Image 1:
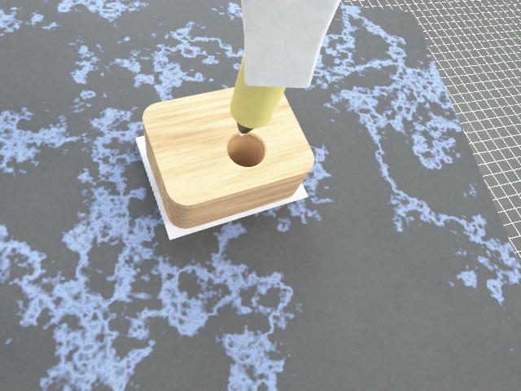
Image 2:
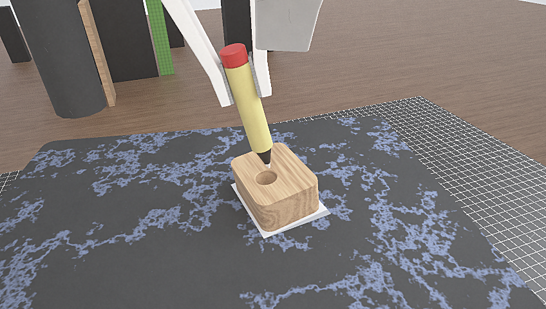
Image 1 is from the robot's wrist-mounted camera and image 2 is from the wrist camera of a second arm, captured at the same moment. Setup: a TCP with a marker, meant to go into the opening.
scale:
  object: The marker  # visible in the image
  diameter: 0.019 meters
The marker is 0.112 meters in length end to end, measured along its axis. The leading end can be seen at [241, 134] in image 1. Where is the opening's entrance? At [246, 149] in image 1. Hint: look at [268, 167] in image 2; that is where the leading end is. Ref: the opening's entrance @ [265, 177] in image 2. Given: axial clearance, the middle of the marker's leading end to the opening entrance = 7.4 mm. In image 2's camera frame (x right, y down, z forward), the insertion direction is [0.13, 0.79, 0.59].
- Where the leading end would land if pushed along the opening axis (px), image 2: [269, 174]
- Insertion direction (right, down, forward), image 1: [-0.20, 0.41, 0.89]
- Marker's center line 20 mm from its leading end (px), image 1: [249, 114]
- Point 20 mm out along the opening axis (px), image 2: [262, 159]
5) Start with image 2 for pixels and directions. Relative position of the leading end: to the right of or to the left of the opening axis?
Right
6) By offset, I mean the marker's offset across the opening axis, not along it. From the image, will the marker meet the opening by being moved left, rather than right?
Yes
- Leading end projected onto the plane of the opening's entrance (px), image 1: [239, 142]
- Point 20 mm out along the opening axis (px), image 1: [253, 127]
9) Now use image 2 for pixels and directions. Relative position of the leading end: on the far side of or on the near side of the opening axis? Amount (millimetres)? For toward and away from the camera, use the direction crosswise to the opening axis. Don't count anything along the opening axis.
3.4 mm to the far side
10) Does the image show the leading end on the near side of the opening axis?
No
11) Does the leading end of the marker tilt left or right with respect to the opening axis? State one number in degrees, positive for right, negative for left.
6
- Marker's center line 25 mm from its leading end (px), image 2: [262, 145]
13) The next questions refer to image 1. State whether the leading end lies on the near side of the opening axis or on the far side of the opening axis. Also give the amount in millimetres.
2.8 mm to the far side
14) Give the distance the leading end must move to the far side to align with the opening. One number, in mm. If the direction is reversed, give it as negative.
-2.8
